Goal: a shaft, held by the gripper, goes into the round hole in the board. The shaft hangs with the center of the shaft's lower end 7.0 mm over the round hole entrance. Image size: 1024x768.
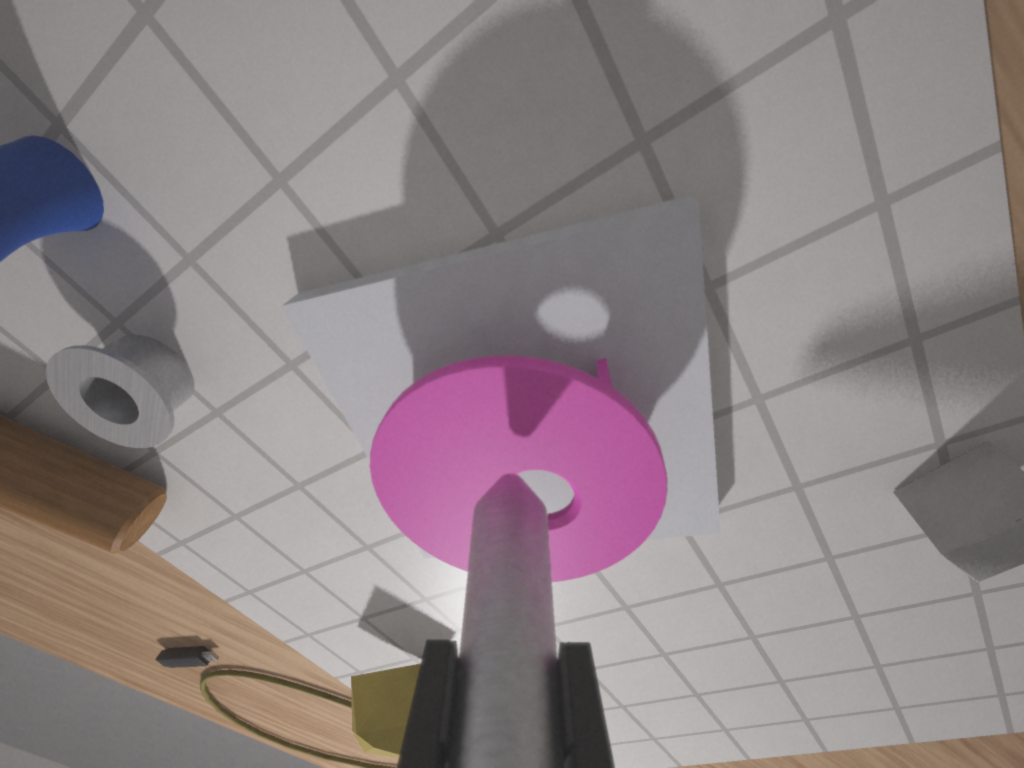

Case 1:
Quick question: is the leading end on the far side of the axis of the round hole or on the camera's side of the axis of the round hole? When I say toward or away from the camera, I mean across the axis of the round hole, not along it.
Camera's side
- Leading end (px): (510, 482)
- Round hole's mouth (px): (538, 501)
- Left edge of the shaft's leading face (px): (498, 481)
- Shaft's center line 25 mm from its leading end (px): (509, 566)
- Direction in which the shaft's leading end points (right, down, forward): [0.01, -0.55, 0.84]
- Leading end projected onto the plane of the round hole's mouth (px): (513, 464)
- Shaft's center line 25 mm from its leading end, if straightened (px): (497, 565)
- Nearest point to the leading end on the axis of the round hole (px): (536, 521)
